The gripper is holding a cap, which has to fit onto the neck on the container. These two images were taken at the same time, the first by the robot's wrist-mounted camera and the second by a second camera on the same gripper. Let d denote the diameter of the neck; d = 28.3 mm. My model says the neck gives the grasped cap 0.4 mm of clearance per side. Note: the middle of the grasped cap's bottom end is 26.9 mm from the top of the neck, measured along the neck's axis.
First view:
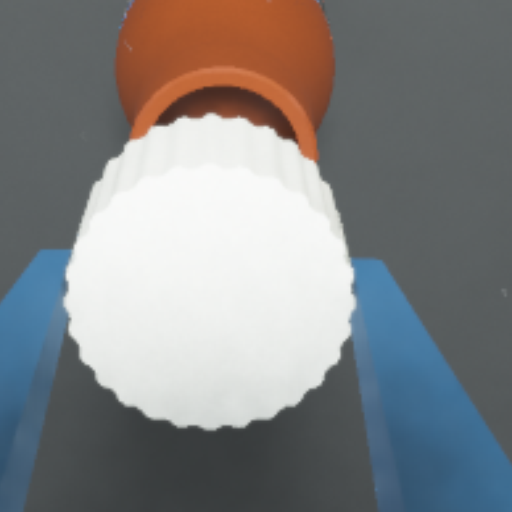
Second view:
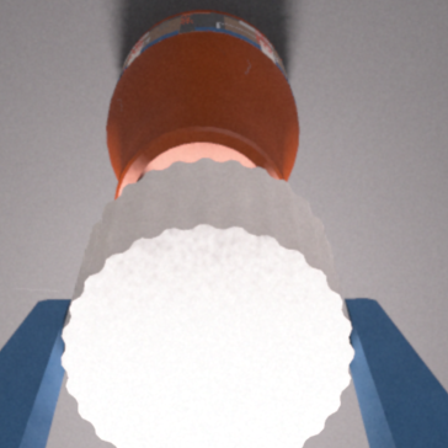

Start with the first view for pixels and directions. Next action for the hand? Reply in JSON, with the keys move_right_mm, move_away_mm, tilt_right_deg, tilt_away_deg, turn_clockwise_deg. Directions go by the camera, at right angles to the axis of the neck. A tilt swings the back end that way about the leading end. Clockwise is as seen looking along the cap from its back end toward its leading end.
{"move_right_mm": 1.2, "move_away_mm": -1.1, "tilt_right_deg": 0, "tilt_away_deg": 3, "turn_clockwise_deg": 0}
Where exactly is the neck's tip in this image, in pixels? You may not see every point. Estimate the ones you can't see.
x=222, y=160
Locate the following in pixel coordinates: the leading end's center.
x=211, y=240
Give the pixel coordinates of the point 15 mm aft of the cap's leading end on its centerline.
x=210, y=284
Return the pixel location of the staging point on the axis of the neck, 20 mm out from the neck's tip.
x=221, y=212
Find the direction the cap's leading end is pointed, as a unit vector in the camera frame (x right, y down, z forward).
[-0.01, -0.41, 0.91]
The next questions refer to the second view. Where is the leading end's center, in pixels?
x=208, y=274
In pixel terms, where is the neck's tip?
x=201, y=211
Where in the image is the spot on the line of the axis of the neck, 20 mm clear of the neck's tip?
x=200, y=261
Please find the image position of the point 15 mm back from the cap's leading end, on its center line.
x=208, y=331
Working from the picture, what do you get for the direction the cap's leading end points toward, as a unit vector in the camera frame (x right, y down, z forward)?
[-0.03, -0.36, 0.93]
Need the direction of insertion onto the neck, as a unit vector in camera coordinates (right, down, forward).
[-0.03, -0.30, 0.95]
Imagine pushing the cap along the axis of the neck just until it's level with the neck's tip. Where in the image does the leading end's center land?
x=208, y=205
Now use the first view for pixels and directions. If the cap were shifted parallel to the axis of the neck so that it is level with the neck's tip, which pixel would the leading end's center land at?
x=214, y=166
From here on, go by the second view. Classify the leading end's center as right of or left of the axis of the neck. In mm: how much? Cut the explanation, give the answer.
1 mm right
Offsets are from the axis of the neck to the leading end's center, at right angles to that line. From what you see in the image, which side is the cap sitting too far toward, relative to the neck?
The right
